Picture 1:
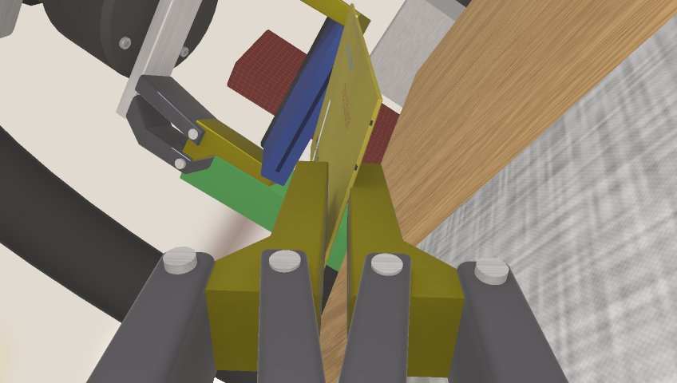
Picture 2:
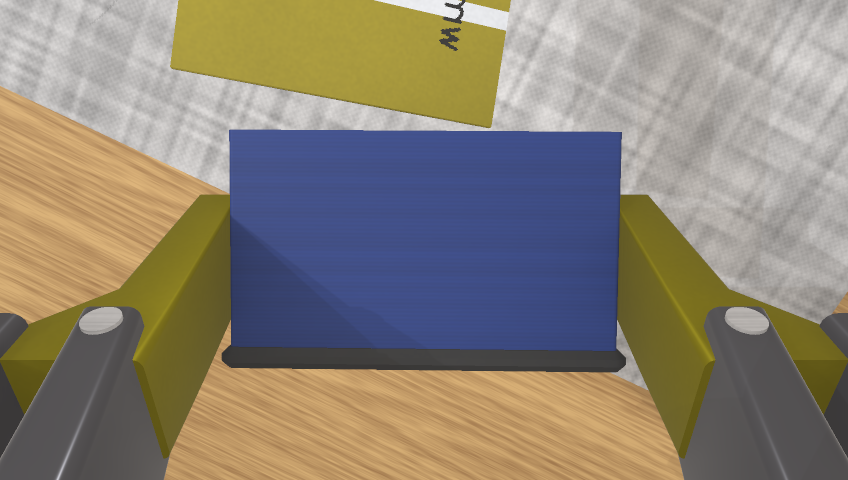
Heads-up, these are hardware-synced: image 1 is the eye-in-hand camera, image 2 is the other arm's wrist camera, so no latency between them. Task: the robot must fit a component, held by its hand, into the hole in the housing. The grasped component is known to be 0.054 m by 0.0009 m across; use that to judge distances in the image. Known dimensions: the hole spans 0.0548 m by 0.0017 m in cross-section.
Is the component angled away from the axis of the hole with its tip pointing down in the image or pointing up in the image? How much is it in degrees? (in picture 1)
7.0° up
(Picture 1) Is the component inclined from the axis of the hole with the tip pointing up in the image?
Yes
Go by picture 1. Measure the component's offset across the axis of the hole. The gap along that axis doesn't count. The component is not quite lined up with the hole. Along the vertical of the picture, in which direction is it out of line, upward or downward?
Upward
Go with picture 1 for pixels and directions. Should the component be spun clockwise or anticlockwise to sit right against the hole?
clockwise
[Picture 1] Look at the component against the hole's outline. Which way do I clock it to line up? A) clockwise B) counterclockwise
A
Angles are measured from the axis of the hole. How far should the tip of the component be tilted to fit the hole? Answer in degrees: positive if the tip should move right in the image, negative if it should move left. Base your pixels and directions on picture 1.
-3.9°
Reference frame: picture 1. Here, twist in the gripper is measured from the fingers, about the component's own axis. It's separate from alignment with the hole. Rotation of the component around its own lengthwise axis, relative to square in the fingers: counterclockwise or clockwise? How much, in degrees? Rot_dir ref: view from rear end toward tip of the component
14.1° clockwise
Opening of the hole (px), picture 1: (310, 111)
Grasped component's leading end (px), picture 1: (330, 80)
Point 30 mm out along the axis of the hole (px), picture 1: (315, 136)
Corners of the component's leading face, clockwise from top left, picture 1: (349, 7), (352, 7), (313, 144), (311, 143)
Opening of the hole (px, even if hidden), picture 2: (424, 134)
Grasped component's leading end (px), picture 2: (340, 100)
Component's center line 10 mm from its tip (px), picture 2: (348, 40)
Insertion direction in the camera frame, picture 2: [-0.01, 1.00, 0.06]
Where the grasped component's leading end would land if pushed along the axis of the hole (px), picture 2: (340, 133)
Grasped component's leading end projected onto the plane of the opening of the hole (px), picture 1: (329, 77)
